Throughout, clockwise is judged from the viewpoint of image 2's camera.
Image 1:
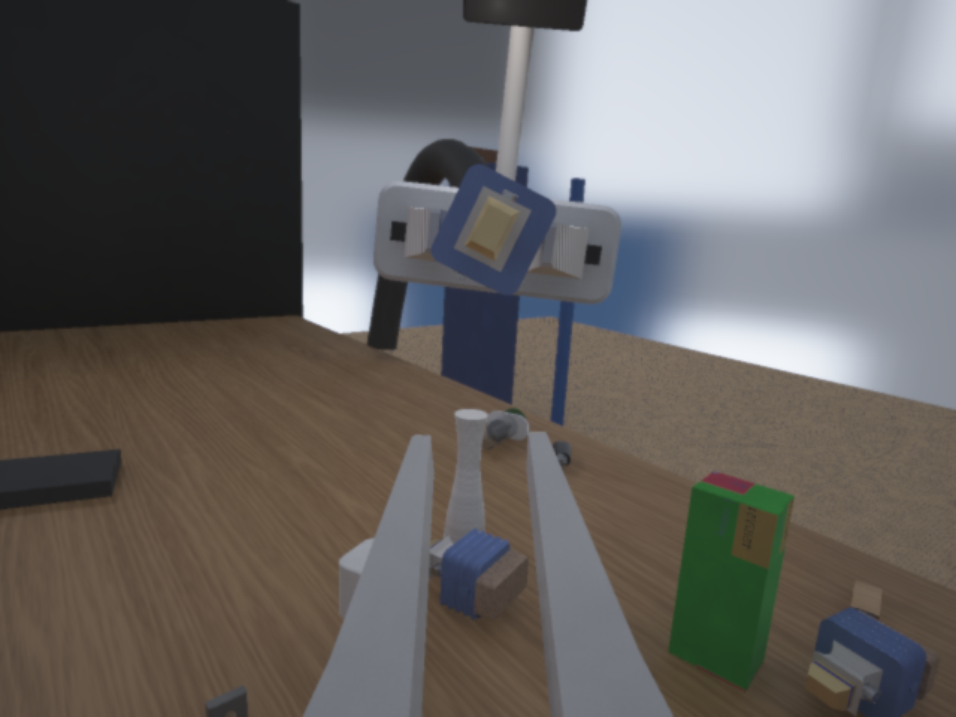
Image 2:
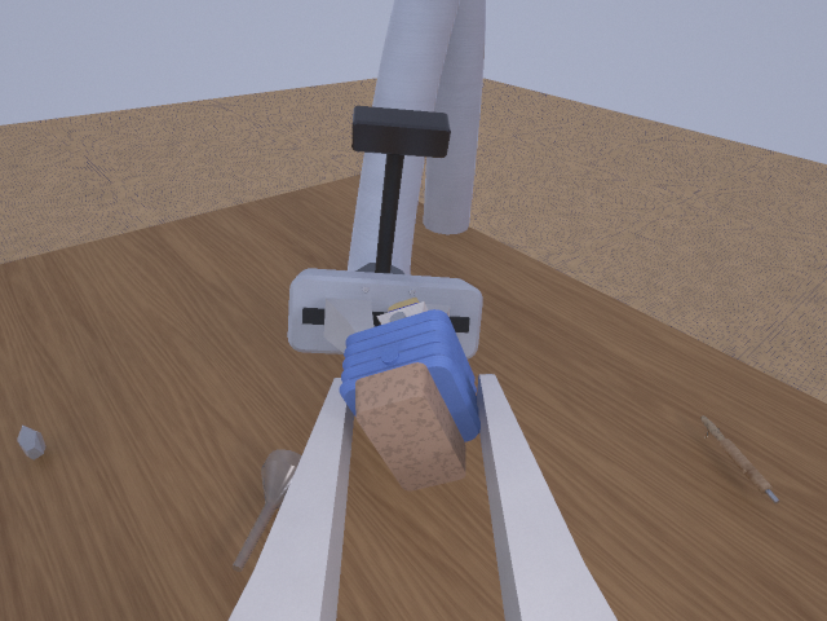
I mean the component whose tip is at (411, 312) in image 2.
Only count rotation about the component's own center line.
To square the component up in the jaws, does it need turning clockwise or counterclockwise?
clockwise

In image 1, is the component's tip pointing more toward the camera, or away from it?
toward

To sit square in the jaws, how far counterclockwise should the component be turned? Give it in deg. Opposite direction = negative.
-20
